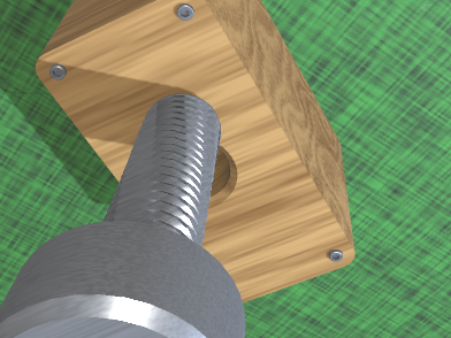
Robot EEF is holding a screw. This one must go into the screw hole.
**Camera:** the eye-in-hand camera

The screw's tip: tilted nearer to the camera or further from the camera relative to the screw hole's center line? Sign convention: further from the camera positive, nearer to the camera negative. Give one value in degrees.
8

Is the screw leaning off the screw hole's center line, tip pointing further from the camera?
Yes

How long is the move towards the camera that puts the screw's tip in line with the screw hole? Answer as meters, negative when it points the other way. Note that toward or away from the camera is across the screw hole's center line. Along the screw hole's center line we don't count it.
-0.0167

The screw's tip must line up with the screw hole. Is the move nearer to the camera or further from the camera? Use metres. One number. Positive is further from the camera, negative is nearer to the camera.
0.0167

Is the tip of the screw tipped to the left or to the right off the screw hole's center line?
Right

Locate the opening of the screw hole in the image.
[190, 174]

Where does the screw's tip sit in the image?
[183, 127]

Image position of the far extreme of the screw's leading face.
[177, 158]

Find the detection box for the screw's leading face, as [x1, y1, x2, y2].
[147, 94, 218, 158]

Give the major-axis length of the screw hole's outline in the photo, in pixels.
80 px

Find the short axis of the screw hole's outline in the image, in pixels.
63 px

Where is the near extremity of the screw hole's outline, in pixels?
[196, 142]

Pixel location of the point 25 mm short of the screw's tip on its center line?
[169, 176]

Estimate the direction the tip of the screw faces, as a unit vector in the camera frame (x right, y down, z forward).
[0.00, -0.37, 0.93]

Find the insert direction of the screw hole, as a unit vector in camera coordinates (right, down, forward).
[0.00, -0.50, 0.87]

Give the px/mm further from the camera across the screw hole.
3.0

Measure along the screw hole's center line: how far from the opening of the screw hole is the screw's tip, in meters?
0.0031 m

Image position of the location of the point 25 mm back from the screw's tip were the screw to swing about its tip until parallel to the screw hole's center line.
[170, 189]

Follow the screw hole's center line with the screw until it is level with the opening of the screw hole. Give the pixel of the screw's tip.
[184, 120]
